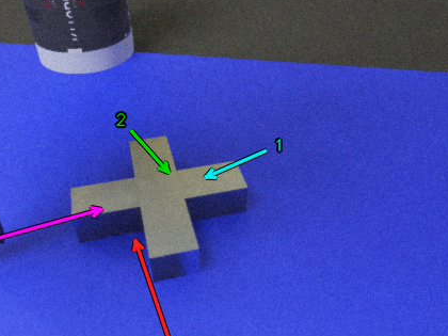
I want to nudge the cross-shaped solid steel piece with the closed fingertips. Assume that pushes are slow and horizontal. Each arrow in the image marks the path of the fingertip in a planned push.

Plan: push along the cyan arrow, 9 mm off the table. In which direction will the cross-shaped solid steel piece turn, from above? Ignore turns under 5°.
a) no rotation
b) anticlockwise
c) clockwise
c
